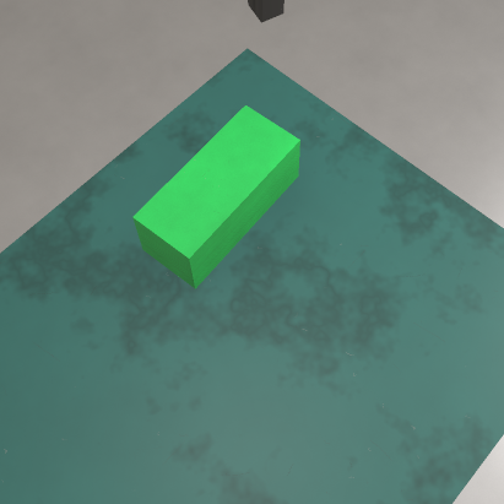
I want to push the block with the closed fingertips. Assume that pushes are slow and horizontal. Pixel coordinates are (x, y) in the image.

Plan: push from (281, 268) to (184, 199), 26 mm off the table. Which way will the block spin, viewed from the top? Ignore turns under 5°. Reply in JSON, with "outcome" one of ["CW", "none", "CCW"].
{"outcome": "CW"}

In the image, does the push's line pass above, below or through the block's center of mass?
Below it

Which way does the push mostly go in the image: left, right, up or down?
left
